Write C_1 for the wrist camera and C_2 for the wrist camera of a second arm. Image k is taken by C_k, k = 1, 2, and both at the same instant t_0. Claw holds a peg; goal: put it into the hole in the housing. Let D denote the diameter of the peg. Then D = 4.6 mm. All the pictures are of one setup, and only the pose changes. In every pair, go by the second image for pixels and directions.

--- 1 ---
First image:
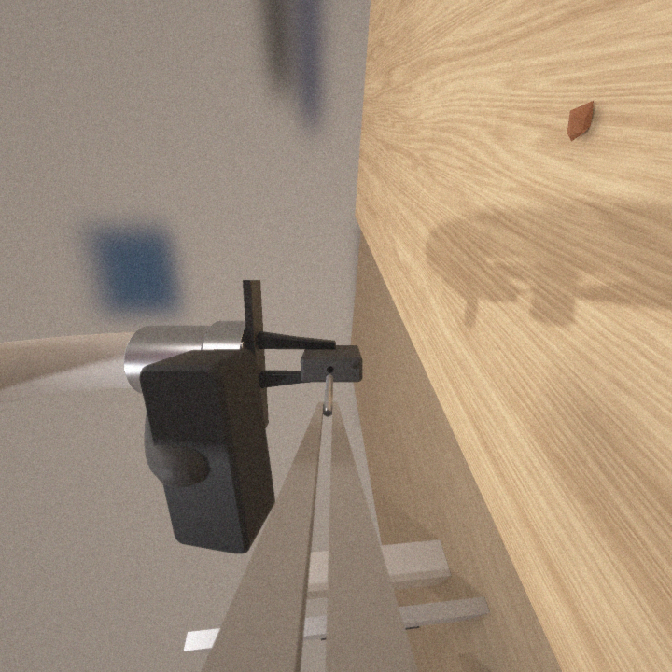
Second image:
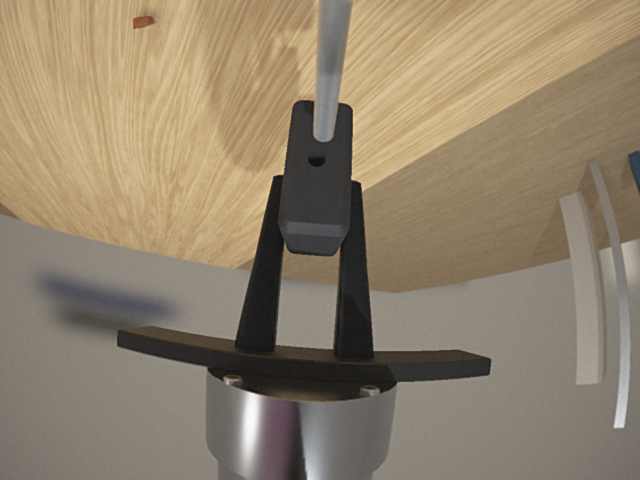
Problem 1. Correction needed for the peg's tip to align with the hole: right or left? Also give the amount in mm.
1.2 mm left
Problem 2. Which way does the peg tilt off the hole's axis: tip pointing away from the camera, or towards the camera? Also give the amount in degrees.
0°
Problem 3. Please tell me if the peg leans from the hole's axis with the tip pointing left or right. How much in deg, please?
0°
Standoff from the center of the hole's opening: 12.0 mm

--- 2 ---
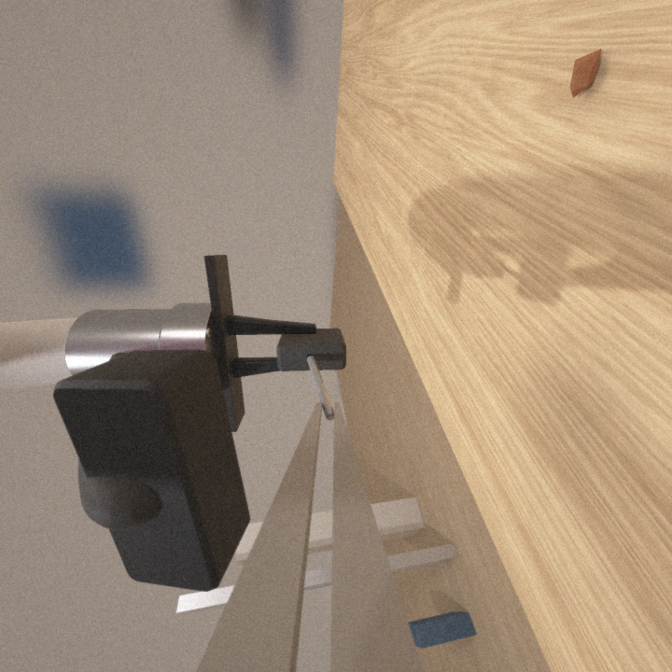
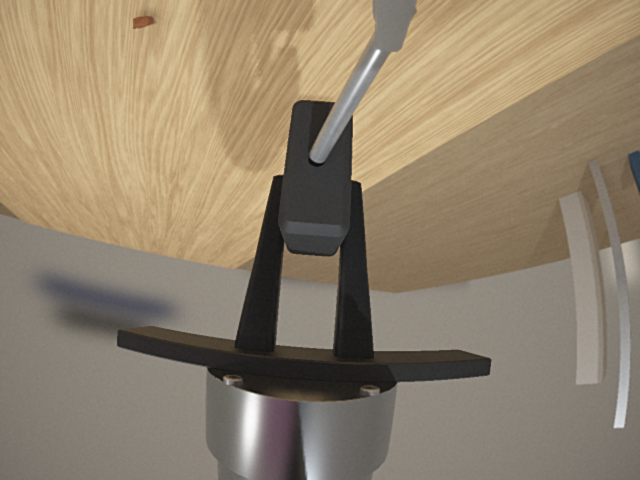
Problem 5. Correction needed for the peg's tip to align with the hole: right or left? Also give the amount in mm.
0.0 mm
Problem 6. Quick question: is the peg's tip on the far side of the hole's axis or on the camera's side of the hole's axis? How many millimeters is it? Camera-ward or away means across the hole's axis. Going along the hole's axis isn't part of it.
0.0 mm
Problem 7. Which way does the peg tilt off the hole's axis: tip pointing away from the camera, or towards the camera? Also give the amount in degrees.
13° towards
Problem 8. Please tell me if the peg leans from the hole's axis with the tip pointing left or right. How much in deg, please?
17° left
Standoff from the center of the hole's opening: 0.8 mm

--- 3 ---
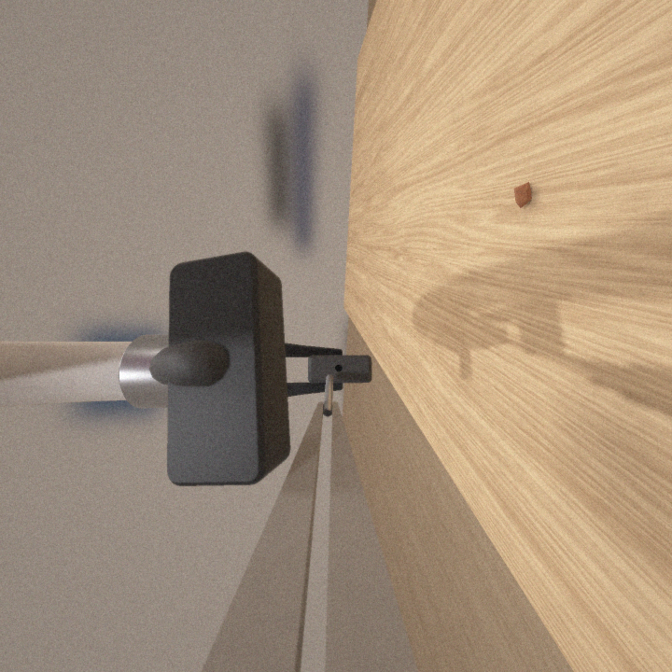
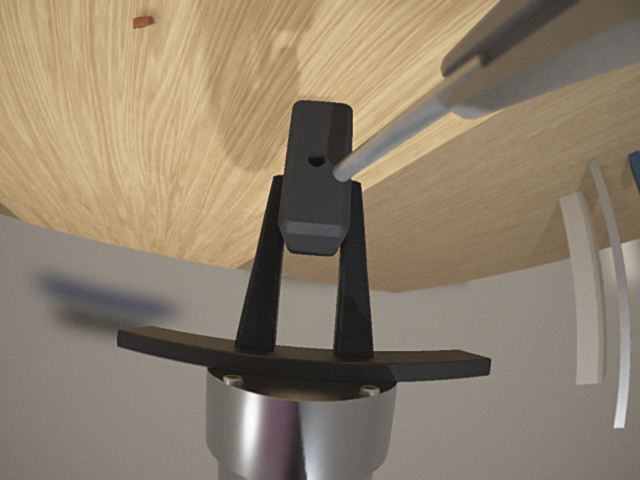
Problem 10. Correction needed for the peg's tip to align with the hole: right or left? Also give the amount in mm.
6.6 mm left
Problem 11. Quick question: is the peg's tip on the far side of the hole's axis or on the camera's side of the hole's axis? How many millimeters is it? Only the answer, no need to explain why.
5.6 mm to the camera's side
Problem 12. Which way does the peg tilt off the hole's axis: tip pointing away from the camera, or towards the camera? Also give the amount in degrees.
1° away
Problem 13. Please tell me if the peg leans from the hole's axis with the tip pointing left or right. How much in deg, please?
20° left
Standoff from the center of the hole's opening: 4.6 mm
